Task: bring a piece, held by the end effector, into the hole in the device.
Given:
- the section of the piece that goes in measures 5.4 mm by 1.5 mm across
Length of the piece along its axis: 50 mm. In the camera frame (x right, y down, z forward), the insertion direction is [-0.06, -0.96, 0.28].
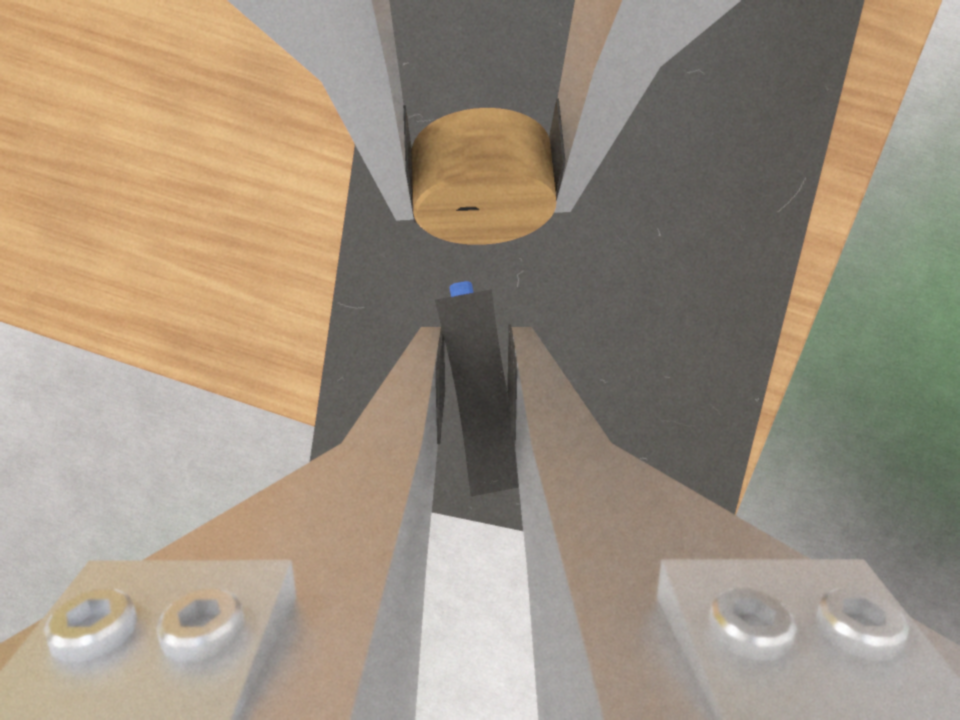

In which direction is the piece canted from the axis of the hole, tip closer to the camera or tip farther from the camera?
Closer

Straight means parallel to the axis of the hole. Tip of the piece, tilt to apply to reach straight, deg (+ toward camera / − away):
-6°

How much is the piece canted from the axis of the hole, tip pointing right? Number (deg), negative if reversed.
-7

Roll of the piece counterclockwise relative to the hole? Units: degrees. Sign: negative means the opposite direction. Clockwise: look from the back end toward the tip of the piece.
3

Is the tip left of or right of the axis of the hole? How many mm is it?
3.0 mm left

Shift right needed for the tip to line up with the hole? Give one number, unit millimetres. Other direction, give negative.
3.0
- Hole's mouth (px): [467, 208]
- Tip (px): [460, 283]
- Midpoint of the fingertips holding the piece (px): [476, 358]
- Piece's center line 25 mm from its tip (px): [479, 384]
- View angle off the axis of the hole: 61°
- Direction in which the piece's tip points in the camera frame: [-0.18, -0.97, 0.18]
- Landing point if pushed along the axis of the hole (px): [455, 209]
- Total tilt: 9°
